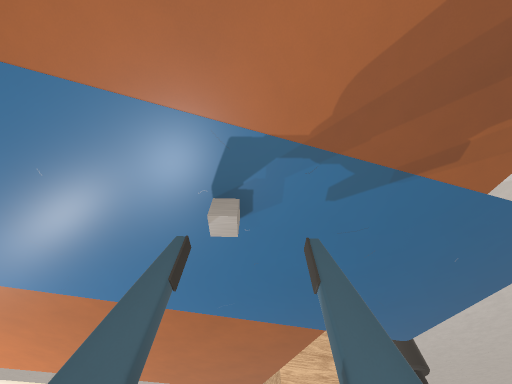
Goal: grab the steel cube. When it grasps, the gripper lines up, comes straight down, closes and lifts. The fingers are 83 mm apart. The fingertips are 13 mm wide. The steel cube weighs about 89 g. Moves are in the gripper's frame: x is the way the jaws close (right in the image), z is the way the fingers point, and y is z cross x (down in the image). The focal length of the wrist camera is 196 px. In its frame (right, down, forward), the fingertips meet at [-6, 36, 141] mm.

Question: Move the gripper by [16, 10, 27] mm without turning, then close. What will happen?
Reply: A finger hits the steel cube on the way in.

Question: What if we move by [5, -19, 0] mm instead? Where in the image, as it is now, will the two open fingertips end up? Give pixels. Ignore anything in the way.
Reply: [192, 222] and [317, 224]

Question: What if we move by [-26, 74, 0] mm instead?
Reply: [176, 294] and [265, 296]
